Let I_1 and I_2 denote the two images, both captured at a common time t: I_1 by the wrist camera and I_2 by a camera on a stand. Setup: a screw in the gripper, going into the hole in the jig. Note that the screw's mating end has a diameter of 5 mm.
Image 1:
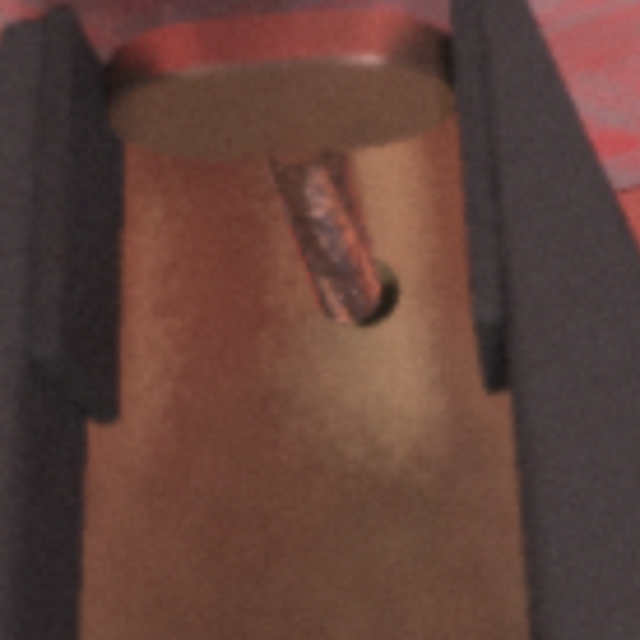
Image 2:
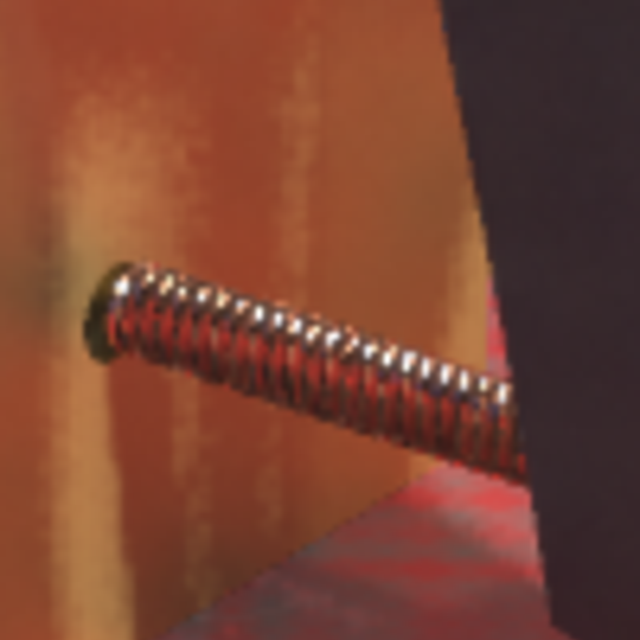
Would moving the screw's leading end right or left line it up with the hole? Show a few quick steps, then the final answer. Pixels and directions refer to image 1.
Tip at [348, 292], hole at [365, 291]
Gap along the axis ≈ 0.2 mm
Pushed straight in, it lands at [348, 293]
Its miss has a component of 16.2 px left
Scale that way ≈ 13.58 px/mm
Offset = 16.2 / 13.58 = 1.2 mm
Final answer: Right

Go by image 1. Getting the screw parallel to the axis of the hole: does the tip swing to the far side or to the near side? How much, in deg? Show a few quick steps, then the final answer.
If it were straight, the screw would be seen about 17° from end-on
It's seen about 17° from end-on
Its tail end leans 17 - 17 = 0°
Final answer: 0 degrees
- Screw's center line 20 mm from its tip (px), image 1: [320, 204]
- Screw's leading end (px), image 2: [131, 305]
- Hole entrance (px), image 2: [114, 313]
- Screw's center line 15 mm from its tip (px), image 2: [377, 387]
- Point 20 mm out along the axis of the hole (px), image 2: [445, 423]
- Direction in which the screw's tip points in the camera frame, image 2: [-0.79, -0.18, 0.59]
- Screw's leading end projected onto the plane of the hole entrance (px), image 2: [128, 305]
